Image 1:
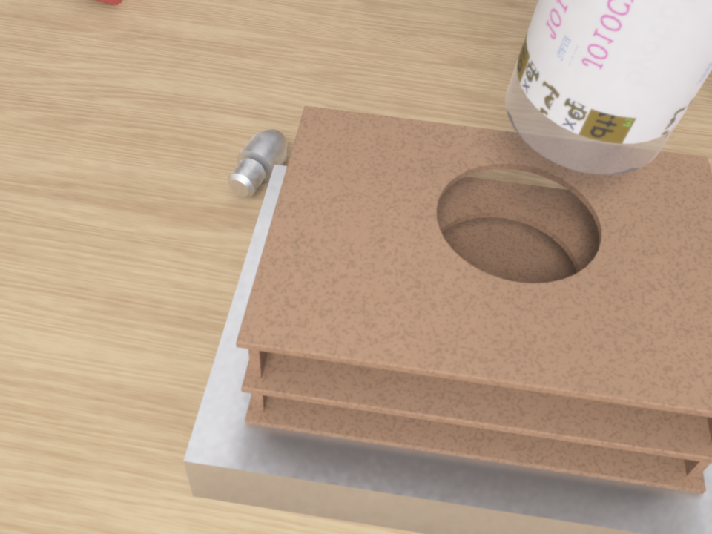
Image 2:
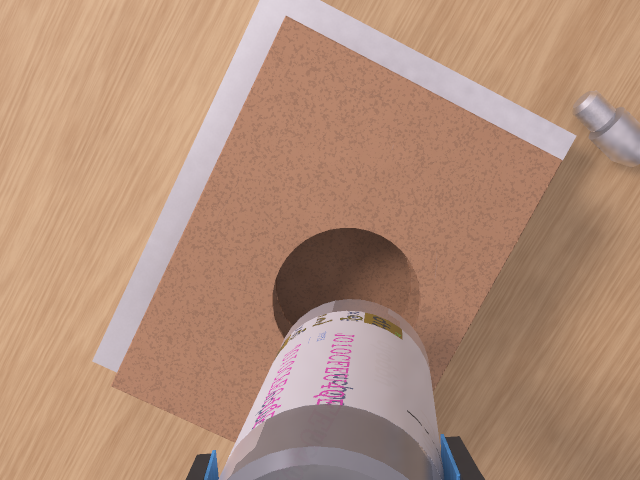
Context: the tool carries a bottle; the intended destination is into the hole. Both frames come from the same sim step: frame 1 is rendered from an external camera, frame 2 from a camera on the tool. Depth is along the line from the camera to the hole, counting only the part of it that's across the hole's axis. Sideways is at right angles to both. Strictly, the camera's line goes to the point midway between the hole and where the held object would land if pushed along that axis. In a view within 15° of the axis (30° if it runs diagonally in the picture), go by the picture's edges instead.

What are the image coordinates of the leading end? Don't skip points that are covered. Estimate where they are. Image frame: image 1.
[582, 118]

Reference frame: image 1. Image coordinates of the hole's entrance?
[518, 219]

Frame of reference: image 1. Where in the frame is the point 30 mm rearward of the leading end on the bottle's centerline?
[627, 26]

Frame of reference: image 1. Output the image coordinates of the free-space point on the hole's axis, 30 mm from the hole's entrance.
[542, 142]

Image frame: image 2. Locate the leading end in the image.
[353, 369]

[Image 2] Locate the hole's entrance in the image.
[346, 301]

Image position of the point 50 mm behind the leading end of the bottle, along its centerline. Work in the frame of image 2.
[339, 457]

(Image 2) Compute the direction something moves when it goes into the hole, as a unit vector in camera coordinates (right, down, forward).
[-0.01, -0.19, 0.98]

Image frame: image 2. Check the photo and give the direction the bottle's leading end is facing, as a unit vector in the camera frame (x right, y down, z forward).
[0.10, -0.20, 0.97]

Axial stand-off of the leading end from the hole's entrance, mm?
35 mm

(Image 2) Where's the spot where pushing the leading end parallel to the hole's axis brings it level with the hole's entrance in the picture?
[347, 331]

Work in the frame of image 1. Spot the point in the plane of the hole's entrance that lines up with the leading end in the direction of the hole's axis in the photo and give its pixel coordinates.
[549, 211]

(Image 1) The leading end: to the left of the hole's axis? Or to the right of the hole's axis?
right

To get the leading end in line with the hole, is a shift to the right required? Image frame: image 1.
no

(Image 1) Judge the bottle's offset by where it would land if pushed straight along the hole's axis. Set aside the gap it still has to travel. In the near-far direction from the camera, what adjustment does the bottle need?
Move it nearer the camera.

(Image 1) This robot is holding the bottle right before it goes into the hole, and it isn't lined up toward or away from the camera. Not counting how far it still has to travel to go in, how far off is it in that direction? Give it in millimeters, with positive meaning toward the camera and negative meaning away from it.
-7 mm

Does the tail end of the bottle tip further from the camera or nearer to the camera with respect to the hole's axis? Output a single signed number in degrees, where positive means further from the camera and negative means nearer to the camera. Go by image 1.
-4

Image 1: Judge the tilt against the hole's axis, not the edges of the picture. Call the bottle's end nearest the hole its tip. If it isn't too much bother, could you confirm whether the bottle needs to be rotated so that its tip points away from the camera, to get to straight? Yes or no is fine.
No
